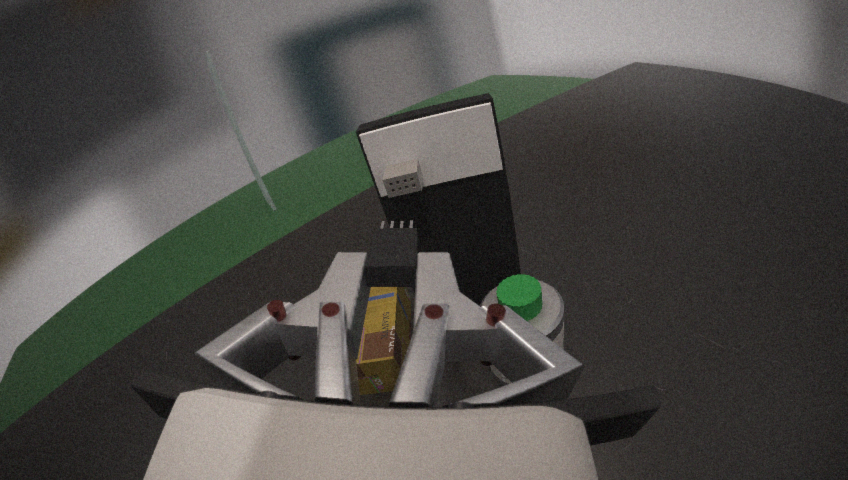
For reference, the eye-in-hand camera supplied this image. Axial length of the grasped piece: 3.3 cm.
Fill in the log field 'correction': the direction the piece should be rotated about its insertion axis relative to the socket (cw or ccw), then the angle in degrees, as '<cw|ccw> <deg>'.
ccw 14
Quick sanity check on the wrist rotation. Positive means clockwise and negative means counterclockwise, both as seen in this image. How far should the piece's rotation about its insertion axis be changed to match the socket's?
-14°
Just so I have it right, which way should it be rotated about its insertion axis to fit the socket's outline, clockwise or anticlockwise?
Anticlockwise
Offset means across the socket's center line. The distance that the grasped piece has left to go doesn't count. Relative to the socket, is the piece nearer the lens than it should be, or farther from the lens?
Nearer
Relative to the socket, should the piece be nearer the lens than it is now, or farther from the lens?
Farther
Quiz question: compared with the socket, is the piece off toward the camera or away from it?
Toward it
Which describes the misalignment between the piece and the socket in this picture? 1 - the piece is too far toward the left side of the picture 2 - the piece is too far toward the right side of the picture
2
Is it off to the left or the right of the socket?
right
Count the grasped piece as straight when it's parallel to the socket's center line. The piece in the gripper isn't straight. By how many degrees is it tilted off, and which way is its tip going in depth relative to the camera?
6°, tip away from the camera
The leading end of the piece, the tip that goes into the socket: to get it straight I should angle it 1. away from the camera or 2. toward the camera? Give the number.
2
